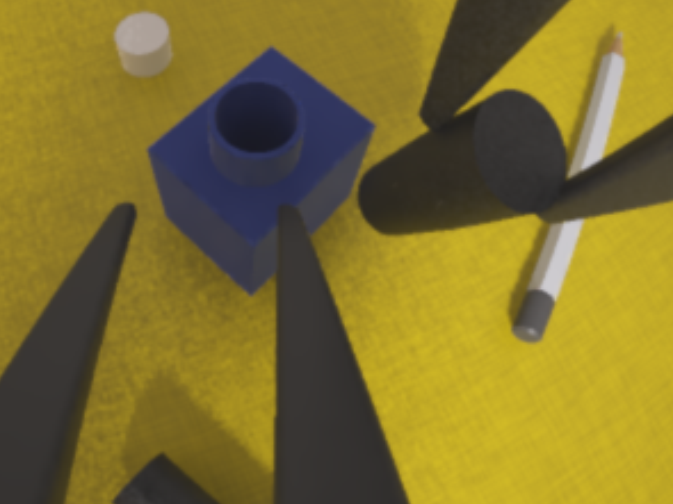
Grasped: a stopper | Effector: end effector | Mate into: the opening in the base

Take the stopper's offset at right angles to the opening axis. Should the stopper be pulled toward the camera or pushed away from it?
pushed
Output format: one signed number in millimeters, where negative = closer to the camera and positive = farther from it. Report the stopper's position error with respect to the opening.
-13.4
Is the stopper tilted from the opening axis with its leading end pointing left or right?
Left
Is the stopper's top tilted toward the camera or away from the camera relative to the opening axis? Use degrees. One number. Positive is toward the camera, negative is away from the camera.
9.0
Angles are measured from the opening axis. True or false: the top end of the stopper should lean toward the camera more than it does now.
False
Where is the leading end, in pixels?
(390, 198)
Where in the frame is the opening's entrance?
(256, 116)
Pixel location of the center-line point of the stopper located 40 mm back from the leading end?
(521, 151)
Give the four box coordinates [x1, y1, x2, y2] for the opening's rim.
[214, 82, 298, 152]
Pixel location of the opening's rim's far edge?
(267, 83)
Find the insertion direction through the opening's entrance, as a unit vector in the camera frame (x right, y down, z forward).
[-0.05, 0.53, 0.84]
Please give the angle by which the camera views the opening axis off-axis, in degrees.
31.9°
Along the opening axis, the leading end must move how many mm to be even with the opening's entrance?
3.0 mm
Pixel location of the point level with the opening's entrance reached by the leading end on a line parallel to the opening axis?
(387, 204)
